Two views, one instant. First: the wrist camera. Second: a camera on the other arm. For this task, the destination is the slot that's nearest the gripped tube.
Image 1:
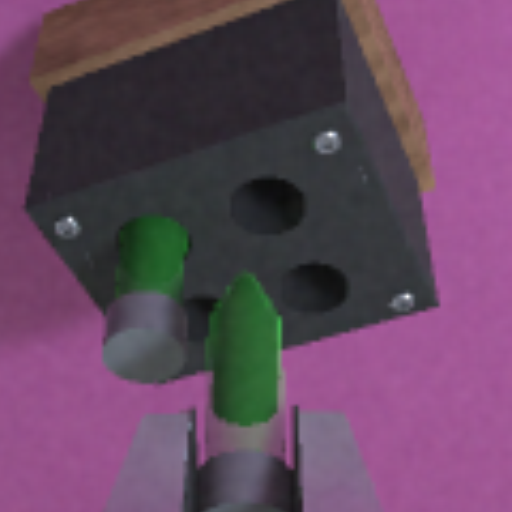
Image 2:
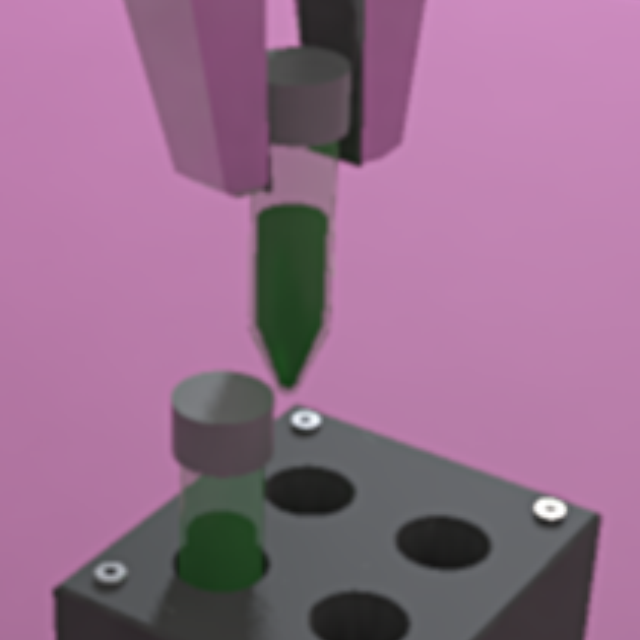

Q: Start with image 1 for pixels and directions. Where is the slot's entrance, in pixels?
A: (267, 207)
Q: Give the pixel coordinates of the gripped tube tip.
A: (244, 277)
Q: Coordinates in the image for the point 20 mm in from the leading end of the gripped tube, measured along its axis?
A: (244, 375)
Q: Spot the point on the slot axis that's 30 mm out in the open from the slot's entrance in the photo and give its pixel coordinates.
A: (270, 340)
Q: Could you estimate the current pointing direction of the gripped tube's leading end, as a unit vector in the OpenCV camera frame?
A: [-0.01, -0.69, 0.72]
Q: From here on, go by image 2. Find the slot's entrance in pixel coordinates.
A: (309, 490)
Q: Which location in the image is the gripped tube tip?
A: (287, 390)
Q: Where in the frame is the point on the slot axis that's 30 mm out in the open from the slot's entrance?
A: (316, 302)
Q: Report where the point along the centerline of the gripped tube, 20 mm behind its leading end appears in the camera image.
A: (291, 257)
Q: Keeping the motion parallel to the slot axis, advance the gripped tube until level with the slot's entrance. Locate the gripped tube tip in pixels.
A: (283, 496)
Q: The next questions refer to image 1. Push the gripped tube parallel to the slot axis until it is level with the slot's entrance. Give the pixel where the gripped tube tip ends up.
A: (244, 204)
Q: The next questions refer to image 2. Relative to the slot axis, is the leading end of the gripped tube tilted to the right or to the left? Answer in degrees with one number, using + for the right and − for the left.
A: 0.1
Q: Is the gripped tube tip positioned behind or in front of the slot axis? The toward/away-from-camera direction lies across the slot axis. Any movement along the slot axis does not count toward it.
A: in front
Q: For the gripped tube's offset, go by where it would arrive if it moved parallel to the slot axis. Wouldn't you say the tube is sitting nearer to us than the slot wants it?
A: Yes
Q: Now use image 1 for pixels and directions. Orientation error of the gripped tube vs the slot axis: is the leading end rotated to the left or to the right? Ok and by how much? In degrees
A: 0.0°
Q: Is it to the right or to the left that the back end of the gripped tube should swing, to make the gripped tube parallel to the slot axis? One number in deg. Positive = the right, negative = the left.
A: 0.0
